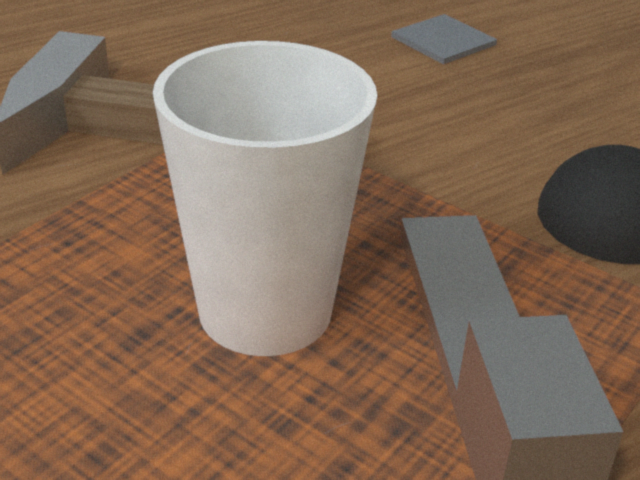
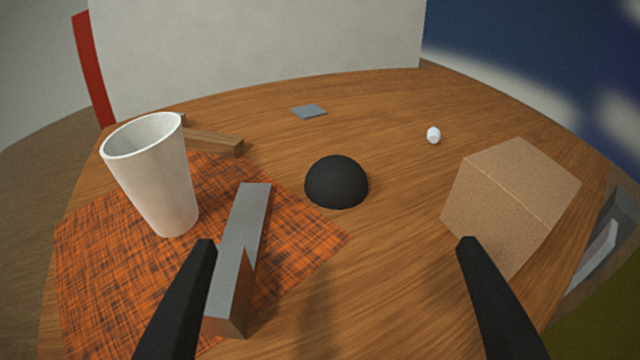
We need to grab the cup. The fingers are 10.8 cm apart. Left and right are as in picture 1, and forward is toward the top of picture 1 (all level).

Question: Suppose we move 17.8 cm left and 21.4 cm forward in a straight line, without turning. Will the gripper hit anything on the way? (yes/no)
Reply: yes
